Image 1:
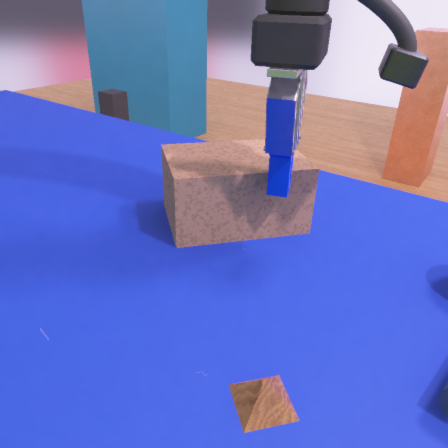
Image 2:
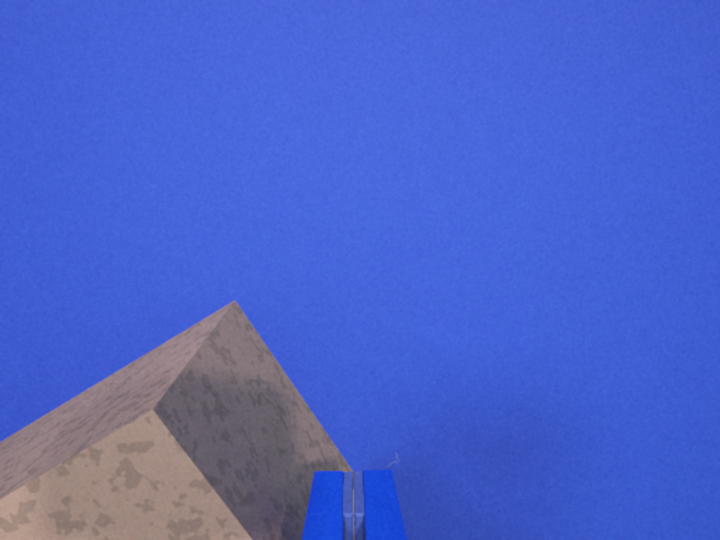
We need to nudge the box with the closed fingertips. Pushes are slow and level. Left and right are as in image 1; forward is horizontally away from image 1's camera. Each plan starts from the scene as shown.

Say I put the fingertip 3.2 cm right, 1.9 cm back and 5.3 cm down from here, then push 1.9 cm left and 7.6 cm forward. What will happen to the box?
It slides, and turns counterclockwise by about 35° (seen from above).

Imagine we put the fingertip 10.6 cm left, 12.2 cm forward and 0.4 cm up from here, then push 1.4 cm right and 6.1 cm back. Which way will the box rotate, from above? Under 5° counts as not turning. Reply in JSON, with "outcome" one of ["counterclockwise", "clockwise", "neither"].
{"outcome": "counterclockwise"}

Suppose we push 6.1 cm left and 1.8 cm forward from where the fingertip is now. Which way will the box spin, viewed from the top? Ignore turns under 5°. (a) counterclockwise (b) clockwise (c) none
b

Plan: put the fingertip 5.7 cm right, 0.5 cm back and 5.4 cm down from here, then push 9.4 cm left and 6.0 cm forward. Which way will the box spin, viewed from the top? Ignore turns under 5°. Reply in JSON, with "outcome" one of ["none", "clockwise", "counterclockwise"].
{"outcome": "counterclockwise"}
